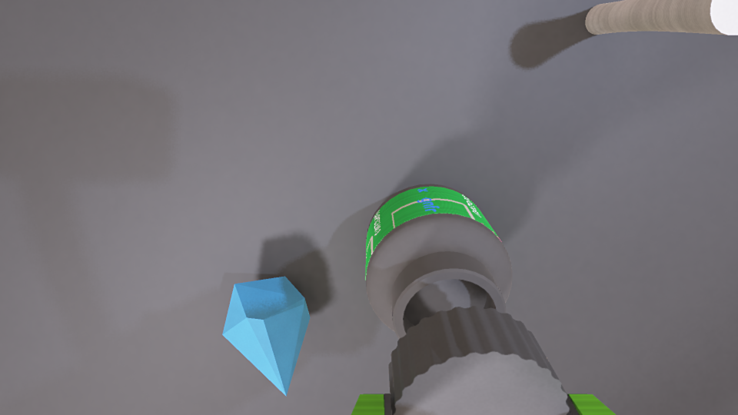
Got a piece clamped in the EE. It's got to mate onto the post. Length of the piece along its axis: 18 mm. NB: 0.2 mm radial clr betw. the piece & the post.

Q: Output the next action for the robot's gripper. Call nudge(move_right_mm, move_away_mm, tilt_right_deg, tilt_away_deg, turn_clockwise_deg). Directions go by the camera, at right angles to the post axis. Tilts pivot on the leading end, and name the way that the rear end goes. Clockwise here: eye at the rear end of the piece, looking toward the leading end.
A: nudge(0.2, -0.1, 0, 0, 0)
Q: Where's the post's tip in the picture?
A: [449, 318]
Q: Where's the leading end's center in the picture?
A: [463, 368]
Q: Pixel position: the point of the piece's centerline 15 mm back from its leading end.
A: [476, 410]
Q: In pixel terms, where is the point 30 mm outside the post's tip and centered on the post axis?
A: [469, 384]
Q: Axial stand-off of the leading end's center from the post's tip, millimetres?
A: 24 mm
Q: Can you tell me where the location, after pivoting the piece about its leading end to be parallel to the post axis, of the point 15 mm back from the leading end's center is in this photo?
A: [476, 410]
